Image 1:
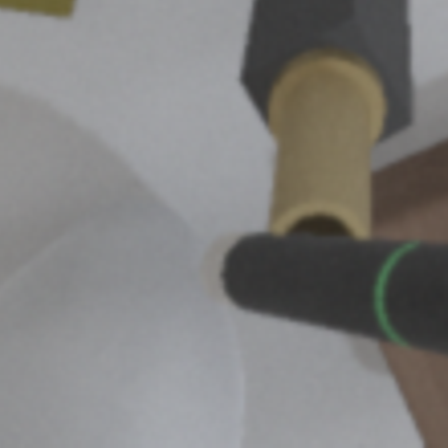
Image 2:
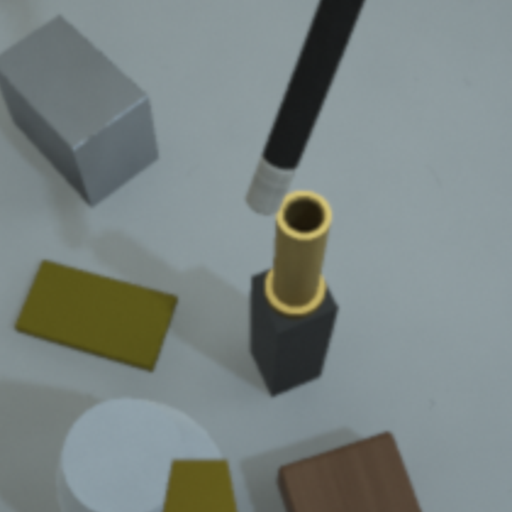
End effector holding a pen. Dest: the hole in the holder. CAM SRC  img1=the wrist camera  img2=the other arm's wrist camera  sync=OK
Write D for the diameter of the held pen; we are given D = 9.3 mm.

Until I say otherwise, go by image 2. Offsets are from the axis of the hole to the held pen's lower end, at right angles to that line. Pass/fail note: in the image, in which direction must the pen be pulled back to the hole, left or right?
Right
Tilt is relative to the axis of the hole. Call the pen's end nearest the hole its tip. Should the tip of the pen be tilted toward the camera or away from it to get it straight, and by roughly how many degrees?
Away from the camera, 25.5°
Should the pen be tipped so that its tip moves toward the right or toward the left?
Its tip should move toward the right.
